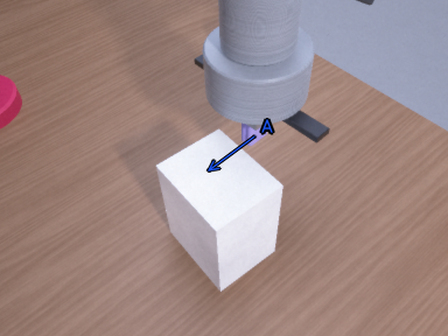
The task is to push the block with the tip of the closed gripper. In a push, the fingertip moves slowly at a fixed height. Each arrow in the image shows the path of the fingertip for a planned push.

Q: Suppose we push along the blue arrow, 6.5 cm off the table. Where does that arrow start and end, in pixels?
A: From (254, 136) to (209, 170)

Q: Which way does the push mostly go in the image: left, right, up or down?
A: left

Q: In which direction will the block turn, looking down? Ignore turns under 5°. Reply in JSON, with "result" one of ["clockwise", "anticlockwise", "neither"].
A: {"result": "anticlockwise"}
